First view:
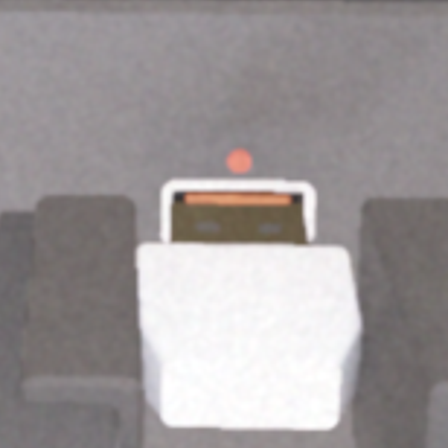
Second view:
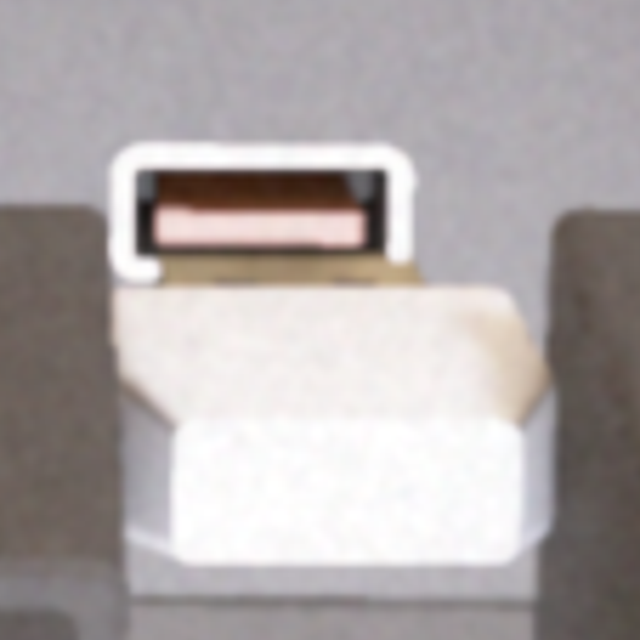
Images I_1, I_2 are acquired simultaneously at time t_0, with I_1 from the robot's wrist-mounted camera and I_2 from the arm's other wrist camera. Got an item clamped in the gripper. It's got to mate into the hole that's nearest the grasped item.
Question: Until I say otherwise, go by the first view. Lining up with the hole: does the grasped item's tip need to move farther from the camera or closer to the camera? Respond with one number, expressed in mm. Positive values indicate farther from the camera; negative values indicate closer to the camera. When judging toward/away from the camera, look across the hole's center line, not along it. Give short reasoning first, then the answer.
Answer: The first view: tip at x=235, y=225, hole at x=237, y=214
The second view: tip at x=284, y=305, hole at x=261, y=214
Let g be the gap along the axis, d the offset away from the first view's camera, and s the offset to the right in the first view
s ≈ -0.3 mm
In the first view it looks 0.9 mm out along the axis: 0.35 g + 0.94 d = 0.9
In the second view it looks 4.3 mm out along the axis: 0.27 g - 0.96 d - 0.06 s = 4.3
Solving: g = 8.3 mm, d = -2.1 mm
=> 2.1

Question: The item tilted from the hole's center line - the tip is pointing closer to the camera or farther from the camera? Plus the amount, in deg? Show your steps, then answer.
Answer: If it were straight, the item would be seen about 21° from end-on
It's seen about 24° from end-on
Its rear end leans 24 - 21 = 3° farther from the camera, so its tip points closer to the camera
=> 3° closer
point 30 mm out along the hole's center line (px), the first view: x=256, y=343
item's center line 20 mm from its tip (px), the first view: x=244, y=325
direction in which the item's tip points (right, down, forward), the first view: [0.05, -0.37, 0.93]
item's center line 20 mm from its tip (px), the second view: x=321, y=415
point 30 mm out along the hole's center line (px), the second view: x=303, y=408
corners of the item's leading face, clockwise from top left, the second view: x=154, y=256, x=417, y=257, x=414, y=353, x=153, y=352
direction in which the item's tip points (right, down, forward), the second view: [0.00, -0.19, 0.98]
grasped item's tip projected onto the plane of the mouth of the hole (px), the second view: x=273, y=255
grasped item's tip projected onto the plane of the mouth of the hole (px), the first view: x=231, y=193

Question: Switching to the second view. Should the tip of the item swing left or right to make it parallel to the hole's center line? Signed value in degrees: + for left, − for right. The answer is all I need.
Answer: -1

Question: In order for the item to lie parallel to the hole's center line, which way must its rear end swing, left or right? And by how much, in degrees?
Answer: 1° left
